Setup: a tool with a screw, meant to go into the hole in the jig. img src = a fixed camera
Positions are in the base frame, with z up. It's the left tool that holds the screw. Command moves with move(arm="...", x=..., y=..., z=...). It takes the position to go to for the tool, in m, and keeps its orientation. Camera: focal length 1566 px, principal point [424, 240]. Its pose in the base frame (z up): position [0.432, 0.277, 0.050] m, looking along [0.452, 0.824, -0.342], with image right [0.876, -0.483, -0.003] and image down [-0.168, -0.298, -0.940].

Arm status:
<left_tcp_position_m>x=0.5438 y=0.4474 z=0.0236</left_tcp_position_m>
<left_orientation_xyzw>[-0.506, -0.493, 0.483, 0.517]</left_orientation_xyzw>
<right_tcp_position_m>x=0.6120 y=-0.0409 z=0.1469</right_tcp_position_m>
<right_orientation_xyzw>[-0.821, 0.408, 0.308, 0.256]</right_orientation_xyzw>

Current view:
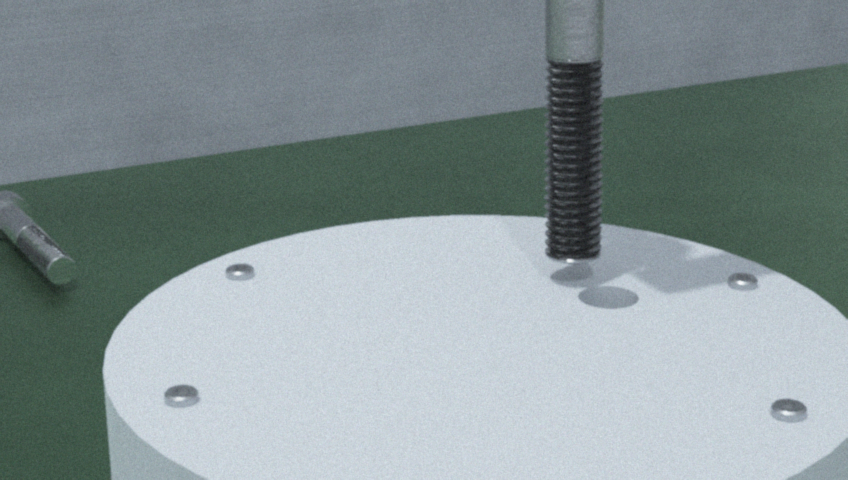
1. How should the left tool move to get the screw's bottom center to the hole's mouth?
move(arm="left", x=0.5445, y=0.4397, z=0.0200)

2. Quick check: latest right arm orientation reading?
[-0.821, 0.408, 0.308, 0.256]
